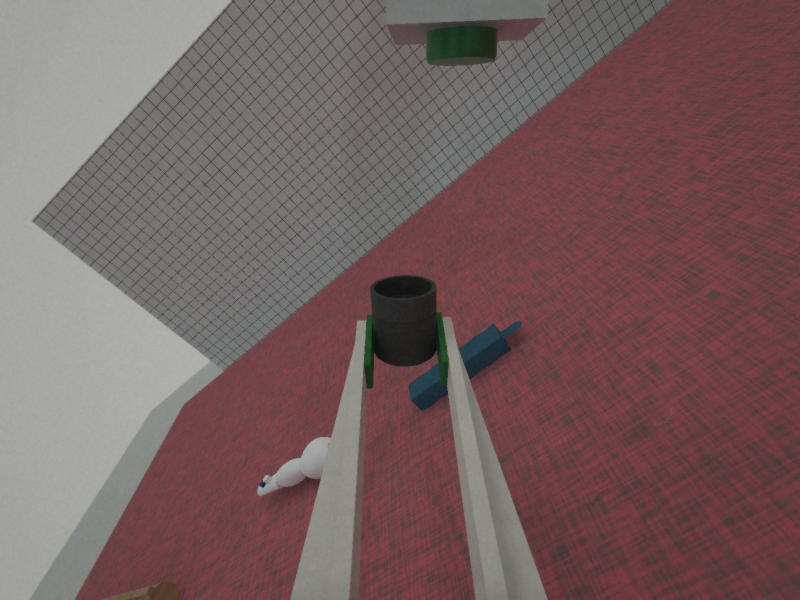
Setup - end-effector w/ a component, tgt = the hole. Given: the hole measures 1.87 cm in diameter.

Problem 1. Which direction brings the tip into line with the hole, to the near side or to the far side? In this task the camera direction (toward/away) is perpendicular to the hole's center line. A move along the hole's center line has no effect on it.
Near side
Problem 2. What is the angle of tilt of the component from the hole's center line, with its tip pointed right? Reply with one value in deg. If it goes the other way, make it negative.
0
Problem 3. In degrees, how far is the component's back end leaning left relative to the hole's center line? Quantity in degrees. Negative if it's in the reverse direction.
0
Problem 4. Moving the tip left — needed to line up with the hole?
Yes
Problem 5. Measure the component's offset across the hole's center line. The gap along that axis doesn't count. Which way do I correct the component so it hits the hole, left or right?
left
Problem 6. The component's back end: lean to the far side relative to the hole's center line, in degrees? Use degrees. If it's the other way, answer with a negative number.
2
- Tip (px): (460, 61)
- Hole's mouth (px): (403, 286)
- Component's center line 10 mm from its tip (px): (461, 17)
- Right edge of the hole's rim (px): (432, 286)
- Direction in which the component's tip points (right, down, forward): [0.03, 0.93, 0.37]
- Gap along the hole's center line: 63.3 mm
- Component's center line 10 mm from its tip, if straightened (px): (461, 17)
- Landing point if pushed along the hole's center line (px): (456, 284)
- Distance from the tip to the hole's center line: 17.3 mm
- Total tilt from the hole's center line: 2°
